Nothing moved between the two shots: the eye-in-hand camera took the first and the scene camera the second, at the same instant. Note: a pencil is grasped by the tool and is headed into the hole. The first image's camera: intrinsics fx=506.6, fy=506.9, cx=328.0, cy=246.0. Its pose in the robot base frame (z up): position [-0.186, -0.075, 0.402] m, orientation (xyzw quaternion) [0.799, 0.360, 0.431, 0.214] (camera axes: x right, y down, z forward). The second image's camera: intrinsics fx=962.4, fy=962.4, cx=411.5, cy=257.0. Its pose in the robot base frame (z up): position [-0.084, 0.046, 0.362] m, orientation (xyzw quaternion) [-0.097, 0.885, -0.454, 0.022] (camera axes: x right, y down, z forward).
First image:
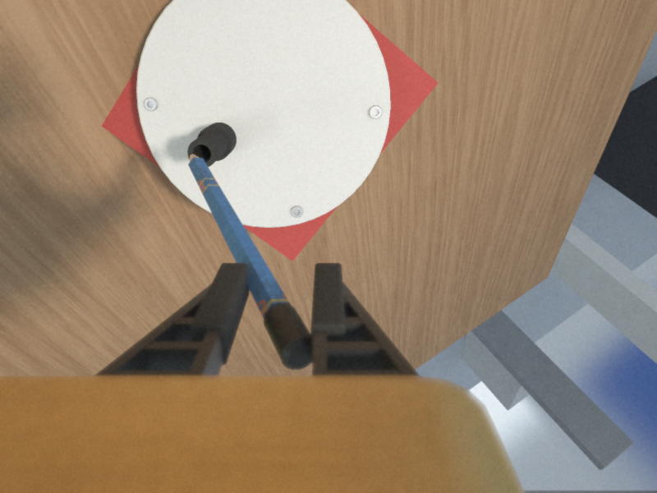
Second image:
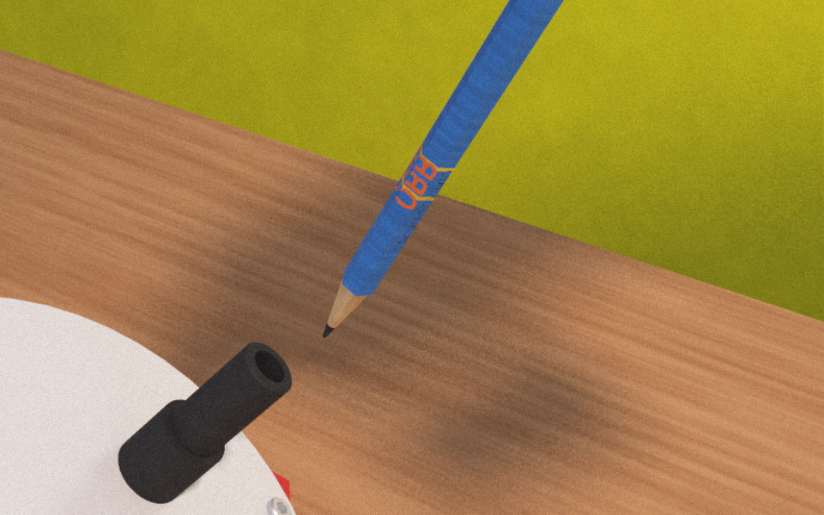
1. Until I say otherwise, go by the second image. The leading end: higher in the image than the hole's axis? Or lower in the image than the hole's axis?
lower
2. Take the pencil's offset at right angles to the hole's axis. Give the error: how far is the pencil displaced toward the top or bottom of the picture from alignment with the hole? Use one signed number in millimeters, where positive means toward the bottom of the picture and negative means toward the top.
+2.7 mm
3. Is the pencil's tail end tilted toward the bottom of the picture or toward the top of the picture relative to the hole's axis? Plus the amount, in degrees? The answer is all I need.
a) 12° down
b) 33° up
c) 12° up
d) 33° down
c
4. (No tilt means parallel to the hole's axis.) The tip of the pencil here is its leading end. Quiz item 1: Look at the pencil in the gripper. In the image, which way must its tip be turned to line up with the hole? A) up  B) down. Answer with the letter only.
A
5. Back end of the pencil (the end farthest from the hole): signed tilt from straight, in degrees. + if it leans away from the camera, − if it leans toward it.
-19°
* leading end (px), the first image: x=191, y=154
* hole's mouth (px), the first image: x=201, y=153
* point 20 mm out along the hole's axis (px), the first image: x=190, y=162
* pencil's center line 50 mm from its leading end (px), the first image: x=211, y=192
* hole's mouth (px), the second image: x=269, y=366
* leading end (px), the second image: x=324, y=336
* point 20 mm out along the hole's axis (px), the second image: x=333, y=310
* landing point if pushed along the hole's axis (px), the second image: x=277, y=376
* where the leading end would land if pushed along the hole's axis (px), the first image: x=199, y=147
